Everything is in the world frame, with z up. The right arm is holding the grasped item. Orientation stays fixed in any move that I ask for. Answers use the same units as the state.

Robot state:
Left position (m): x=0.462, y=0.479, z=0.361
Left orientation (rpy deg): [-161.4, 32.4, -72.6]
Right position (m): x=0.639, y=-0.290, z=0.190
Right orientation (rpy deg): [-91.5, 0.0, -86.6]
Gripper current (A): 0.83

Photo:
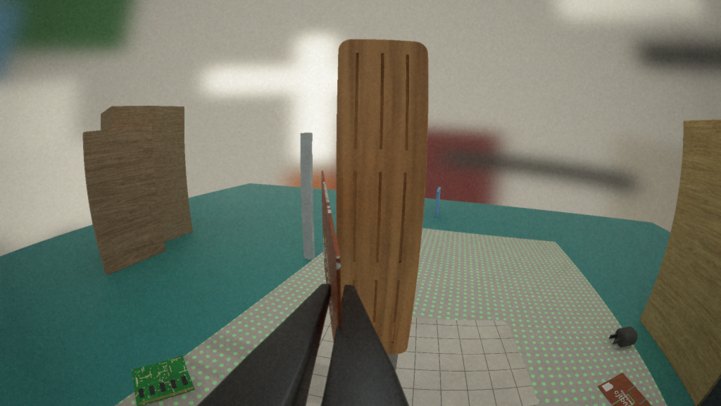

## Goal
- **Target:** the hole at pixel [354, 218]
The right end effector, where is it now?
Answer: x=0.639, y=-0.290, z=0.190
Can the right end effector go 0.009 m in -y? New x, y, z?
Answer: x=0.639, y=-0.299, z=0.190
